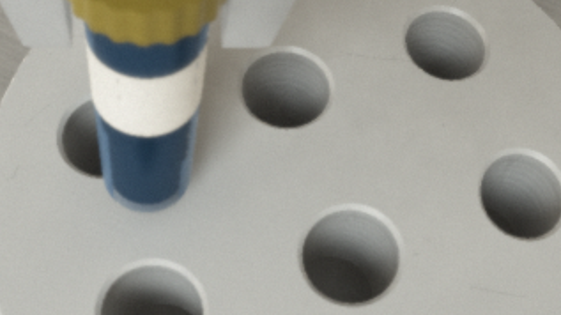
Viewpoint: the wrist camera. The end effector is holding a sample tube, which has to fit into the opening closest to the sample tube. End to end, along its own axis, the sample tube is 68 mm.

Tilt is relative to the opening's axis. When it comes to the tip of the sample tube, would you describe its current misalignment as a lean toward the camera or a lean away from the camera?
Away
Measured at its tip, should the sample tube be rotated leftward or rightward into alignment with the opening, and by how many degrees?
Rightward, 5°
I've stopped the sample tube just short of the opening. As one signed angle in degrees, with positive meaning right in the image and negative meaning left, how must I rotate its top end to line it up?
-5°
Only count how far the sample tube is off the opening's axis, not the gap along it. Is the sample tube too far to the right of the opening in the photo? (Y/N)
Y
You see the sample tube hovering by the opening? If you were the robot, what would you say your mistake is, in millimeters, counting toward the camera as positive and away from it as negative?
+11.9 mm
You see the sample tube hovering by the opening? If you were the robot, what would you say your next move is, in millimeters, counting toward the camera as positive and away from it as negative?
-11.9 mm
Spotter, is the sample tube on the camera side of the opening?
Yes
